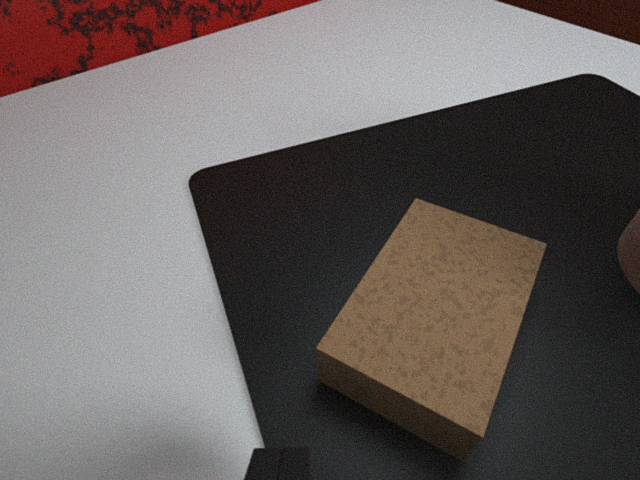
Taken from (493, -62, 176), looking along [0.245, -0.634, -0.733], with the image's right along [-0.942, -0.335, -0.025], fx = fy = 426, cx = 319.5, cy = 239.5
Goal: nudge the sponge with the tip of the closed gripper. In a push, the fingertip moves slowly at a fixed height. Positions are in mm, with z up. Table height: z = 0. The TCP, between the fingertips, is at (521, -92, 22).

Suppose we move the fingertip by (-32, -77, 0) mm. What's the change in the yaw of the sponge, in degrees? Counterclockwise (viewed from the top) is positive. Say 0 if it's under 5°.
0

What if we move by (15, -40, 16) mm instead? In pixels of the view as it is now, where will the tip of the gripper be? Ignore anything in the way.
(282, 335)

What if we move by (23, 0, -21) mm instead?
(230, 469)

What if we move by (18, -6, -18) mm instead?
(250, 456)

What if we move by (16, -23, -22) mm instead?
(272, 416)
